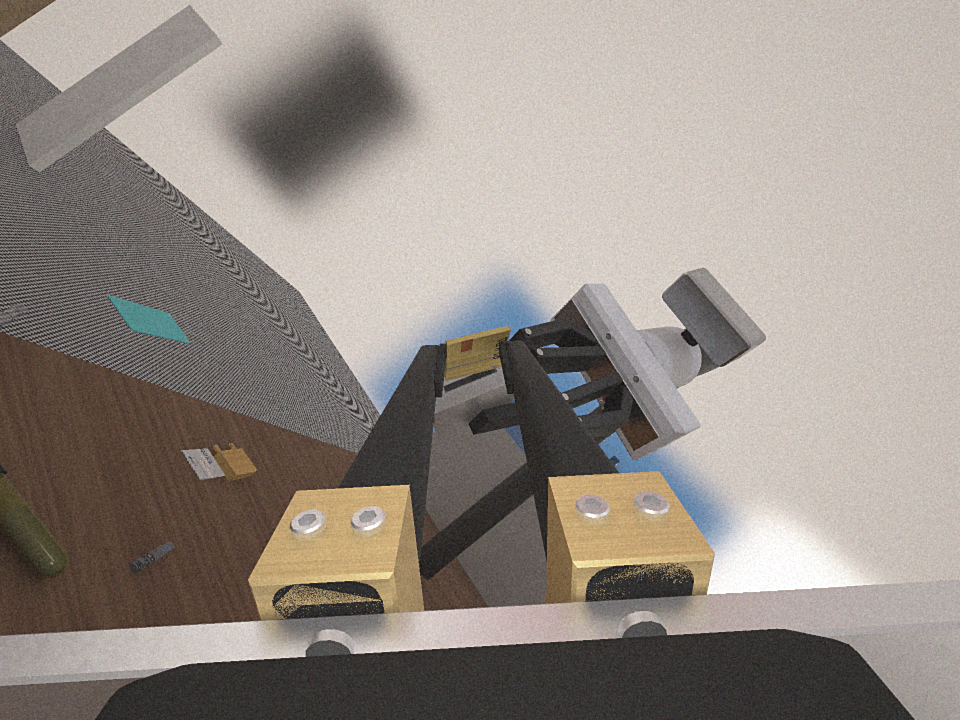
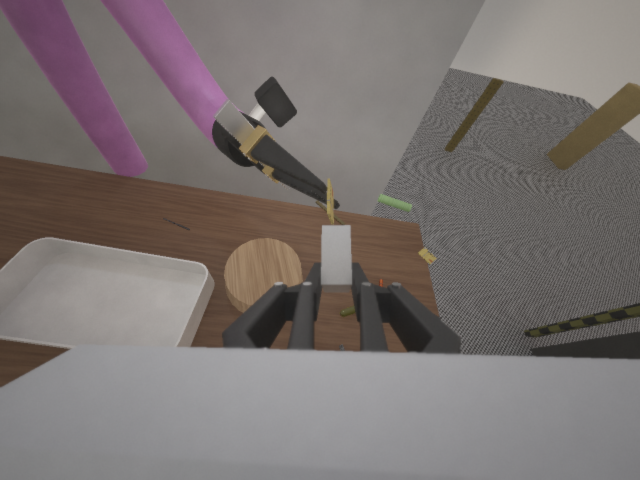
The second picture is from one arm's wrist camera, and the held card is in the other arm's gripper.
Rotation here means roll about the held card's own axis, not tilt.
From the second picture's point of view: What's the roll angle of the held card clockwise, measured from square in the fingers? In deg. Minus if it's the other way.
14.8
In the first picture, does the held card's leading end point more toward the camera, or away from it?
away
